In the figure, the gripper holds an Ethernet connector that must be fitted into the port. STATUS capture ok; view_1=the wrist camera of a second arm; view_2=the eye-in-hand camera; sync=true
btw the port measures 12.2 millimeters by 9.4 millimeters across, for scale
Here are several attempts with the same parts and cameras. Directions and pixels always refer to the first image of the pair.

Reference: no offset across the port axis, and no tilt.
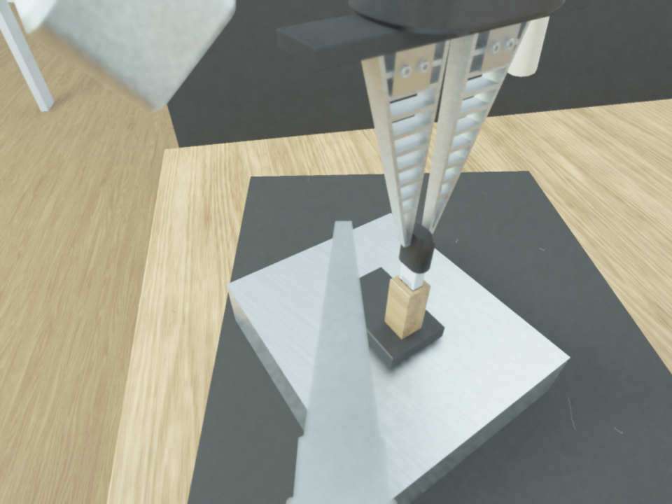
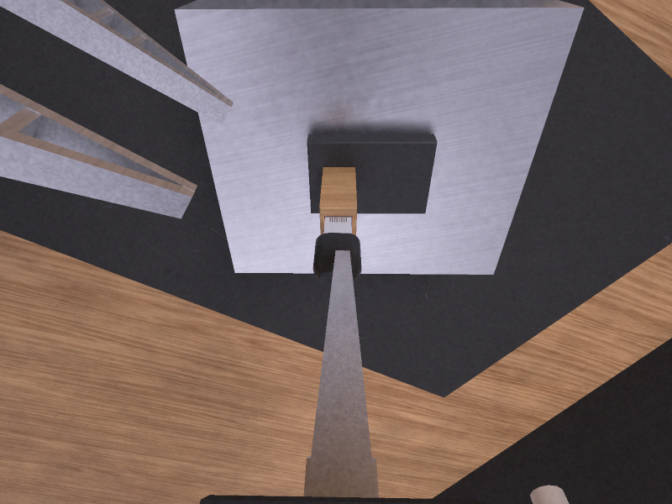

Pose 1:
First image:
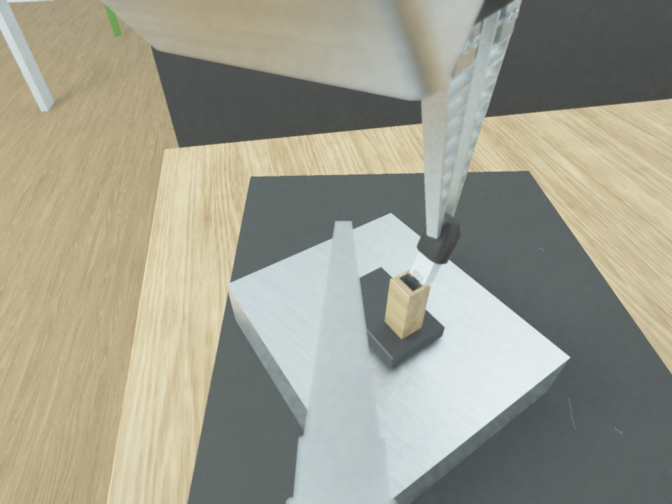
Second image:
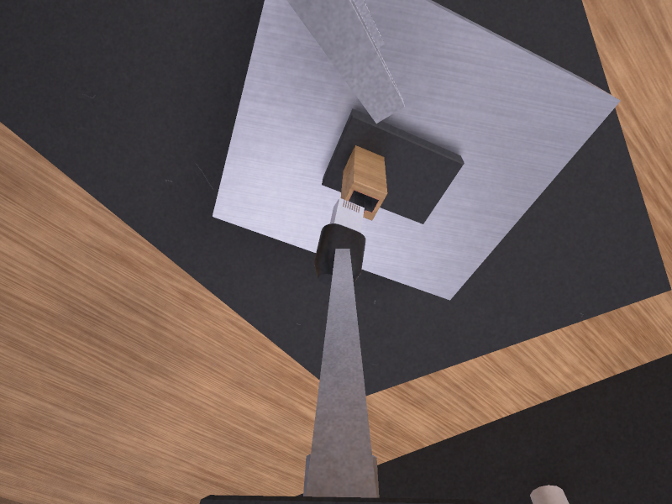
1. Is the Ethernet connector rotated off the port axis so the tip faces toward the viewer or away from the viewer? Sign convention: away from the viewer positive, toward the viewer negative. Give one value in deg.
-16
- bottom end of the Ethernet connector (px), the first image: (420, 278)
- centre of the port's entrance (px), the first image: (410, 282)
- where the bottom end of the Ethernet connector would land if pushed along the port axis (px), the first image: (418, 289)
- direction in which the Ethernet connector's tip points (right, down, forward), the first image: [-0.27, 0.83, 0.50]

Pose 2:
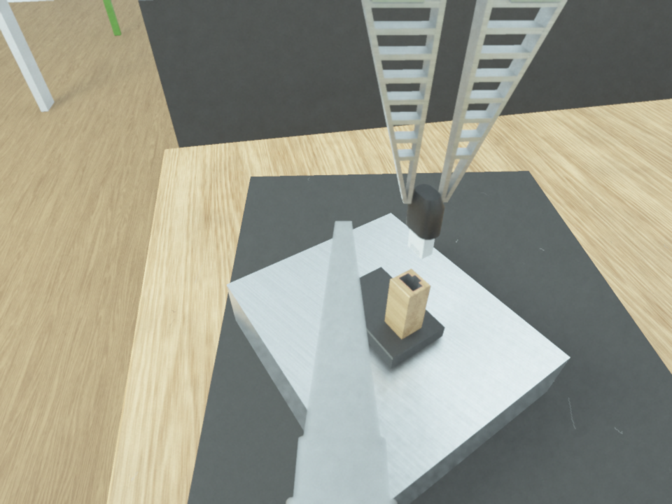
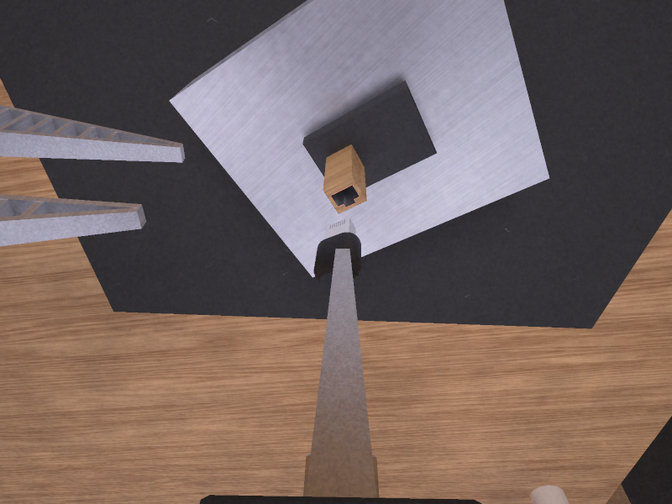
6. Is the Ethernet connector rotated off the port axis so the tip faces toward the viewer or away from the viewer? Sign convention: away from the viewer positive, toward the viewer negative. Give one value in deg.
+3
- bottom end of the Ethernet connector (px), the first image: (419, 250)
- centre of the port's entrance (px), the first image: (410, 282)
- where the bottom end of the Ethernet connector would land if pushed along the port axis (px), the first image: (413, 284)
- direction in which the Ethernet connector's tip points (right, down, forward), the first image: [0.04, 0.71, 0.71]

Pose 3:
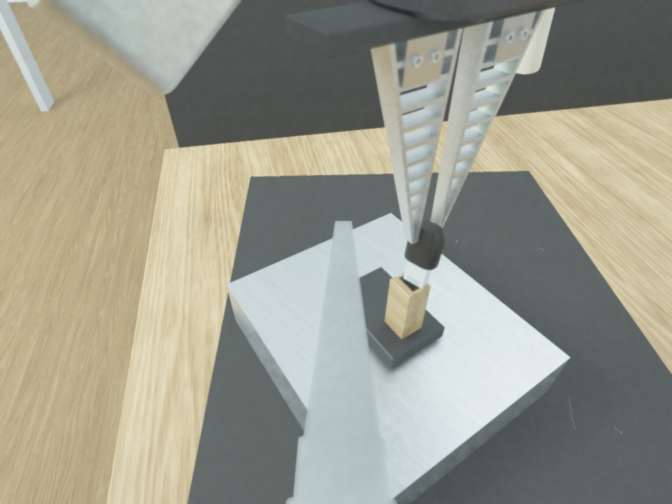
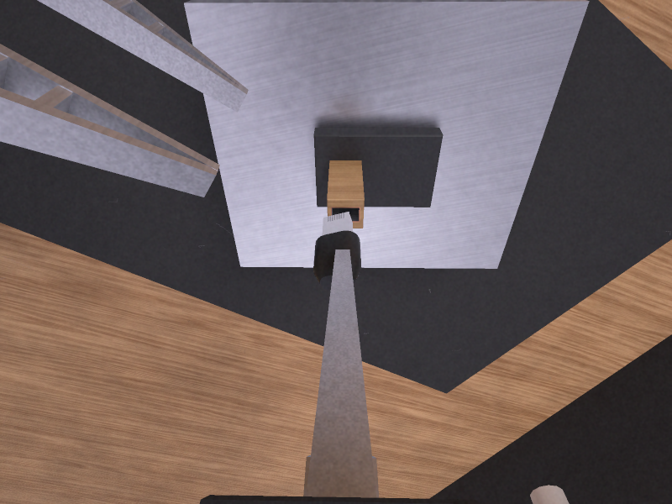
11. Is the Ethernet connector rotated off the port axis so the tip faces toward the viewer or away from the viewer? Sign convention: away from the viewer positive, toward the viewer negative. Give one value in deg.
-3
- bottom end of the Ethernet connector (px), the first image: (415, 280)
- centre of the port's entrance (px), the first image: (410, 282)
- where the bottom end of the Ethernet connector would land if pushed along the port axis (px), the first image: (414, 285)
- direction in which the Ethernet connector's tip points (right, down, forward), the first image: [-0.06, 0.76, 0.65]
